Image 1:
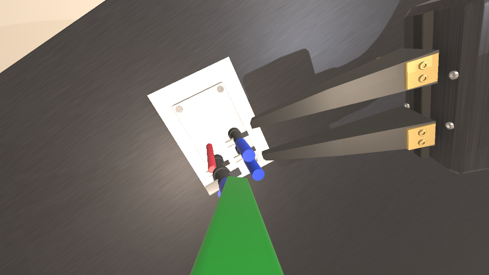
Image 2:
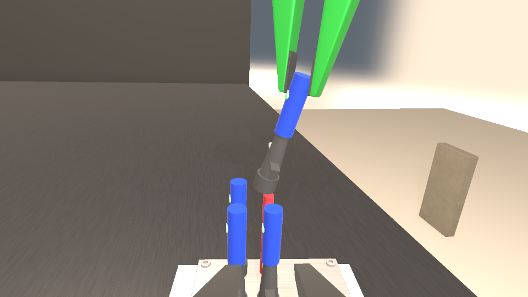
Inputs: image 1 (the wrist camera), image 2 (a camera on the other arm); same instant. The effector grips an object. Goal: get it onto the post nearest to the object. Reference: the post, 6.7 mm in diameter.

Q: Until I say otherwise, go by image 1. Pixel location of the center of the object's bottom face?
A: (221, 174)
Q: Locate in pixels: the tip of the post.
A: (212, 169)
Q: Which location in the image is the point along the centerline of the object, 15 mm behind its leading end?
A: (223, 178)
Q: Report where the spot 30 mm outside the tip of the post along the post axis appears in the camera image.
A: (215, 189)
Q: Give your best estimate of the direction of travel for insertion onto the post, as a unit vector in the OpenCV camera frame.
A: [-0.22, -0.26, 0.94]
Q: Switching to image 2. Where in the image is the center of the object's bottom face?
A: (263, 187)
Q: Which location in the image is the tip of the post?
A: (268, 194)
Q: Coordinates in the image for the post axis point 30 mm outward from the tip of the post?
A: (271, 148)
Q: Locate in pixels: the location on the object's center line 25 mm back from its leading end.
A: (276, 151)
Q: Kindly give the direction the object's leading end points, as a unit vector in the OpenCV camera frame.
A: [-0.29, 0.85, 0.43]
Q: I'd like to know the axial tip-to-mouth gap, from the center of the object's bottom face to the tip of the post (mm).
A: 7.1
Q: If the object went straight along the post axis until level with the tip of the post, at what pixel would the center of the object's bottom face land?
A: (263, 198)
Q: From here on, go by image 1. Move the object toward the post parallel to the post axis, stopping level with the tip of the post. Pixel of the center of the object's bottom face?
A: (220, 170)
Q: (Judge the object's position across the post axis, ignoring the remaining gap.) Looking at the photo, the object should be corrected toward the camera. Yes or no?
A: Yes
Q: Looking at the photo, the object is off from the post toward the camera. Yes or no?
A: No
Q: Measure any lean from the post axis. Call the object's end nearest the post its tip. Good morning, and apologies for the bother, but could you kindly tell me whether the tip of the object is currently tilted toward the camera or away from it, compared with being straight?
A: Away
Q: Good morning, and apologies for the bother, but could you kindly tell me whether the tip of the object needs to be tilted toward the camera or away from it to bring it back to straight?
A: Toward
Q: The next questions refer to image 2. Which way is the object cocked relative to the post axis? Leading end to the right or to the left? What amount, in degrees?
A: 15 deg left
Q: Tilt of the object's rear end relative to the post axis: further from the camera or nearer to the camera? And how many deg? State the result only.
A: 6 deg nearer
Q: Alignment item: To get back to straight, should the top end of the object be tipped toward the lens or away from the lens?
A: The top end should be tipped 6° away from the lens.
